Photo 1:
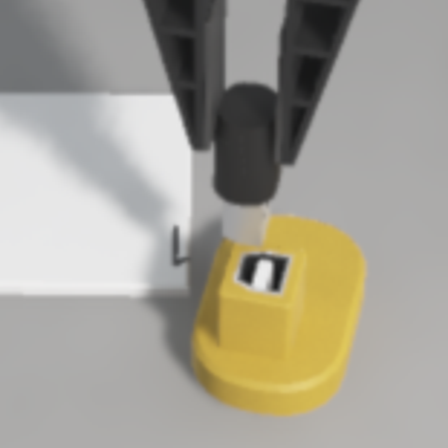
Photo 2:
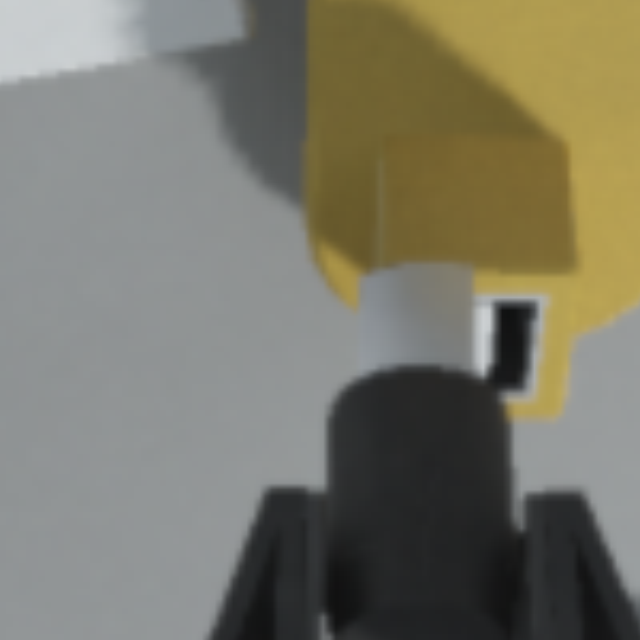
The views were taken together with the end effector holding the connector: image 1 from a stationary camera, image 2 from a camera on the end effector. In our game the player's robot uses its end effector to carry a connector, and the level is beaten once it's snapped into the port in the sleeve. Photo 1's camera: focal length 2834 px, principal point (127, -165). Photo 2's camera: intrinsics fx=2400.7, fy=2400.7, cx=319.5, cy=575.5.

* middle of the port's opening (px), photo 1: (262, 271)
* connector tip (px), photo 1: (245, 228)
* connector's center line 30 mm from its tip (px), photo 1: (249, 108)
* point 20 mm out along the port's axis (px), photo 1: (265, 192)
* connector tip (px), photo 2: (414, 307)
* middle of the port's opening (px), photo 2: (474, 347)
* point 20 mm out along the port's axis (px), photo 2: (485, 561)
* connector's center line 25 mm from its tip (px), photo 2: (420, 591)
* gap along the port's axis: 0.33 cm
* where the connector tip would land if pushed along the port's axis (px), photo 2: (414, 274)
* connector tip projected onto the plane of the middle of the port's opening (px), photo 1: (245, 241)

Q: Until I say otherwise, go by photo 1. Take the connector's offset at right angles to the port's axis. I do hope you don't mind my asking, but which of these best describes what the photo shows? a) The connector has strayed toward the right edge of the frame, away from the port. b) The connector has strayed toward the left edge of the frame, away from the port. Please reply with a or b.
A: b

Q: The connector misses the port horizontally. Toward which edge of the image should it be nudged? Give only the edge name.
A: right

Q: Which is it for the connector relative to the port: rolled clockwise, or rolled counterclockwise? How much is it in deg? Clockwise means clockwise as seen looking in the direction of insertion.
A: counterclockwise, 0.9 deg

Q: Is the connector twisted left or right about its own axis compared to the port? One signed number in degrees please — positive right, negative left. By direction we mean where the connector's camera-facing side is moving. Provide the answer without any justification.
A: 0.9

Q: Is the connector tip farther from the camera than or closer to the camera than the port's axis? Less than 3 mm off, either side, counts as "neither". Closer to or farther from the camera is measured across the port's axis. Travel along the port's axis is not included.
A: farther

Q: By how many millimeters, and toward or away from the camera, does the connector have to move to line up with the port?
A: 7.1 mm toward the camera.
